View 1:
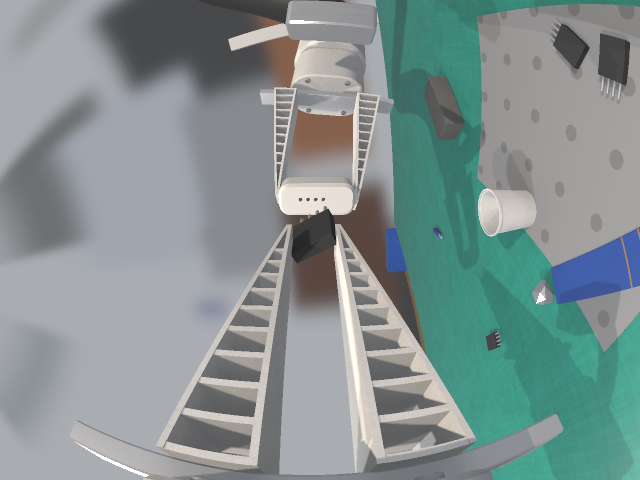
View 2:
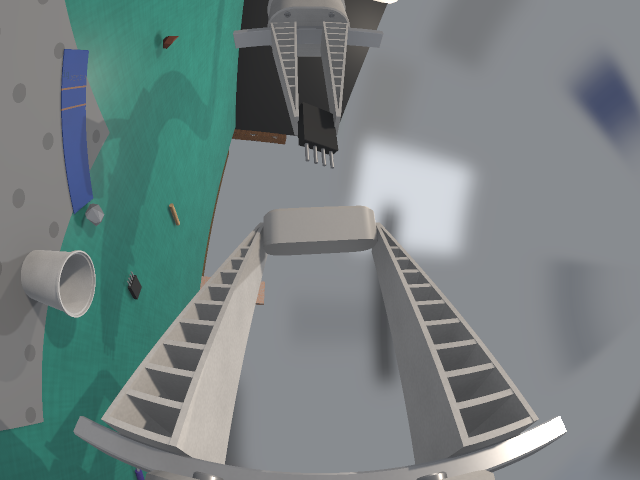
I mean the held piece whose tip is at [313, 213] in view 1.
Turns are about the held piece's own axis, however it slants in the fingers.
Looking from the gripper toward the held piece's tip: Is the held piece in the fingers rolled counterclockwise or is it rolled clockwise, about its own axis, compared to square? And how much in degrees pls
Counterclockwise, 30°

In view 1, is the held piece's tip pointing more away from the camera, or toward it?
Away

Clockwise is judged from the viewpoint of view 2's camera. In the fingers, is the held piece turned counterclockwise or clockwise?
Clockwise

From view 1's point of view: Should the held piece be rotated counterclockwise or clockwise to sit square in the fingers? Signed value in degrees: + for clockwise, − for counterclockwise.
30

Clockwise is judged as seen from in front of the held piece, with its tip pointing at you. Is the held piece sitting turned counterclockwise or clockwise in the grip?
Clockwise
